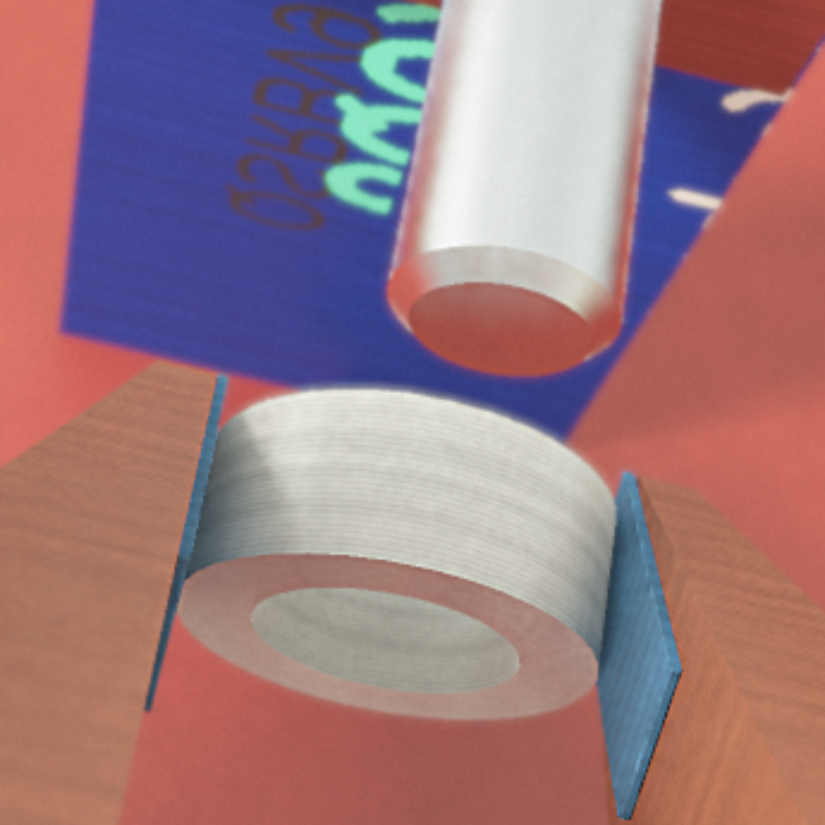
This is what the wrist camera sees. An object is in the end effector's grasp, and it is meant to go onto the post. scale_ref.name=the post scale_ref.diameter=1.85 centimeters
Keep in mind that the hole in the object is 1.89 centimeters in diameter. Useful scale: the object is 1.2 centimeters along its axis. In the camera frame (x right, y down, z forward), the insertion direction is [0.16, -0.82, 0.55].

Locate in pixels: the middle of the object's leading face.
(412, 486)
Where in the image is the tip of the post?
(500, 331)
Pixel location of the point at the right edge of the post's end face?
(592, 346)
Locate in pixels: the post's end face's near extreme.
(509, 284)
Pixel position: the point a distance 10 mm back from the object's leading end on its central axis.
(389, 615)
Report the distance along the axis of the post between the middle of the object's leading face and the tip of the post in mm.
14.5 mm
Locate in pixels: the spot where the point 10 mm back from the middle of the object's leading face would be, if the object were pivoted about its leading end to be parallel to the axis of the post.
(389, 615)
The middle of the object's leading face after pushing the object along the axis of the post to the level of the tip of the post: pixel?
(443, 314)
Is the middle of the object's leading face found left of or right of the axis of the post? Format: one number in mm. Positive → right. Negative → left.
-4.5
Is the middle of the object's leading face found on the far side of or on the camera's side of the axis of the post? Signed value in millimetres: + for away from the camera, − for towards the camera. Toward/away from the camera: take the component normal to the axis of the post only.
-1.1
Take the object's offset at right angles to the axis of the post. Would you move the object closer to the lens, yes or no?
No
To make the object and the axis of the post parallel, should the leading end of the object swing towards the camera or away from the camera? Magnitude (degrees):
0°
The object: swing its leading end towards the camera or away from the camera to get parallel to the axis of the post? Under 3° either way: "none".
none
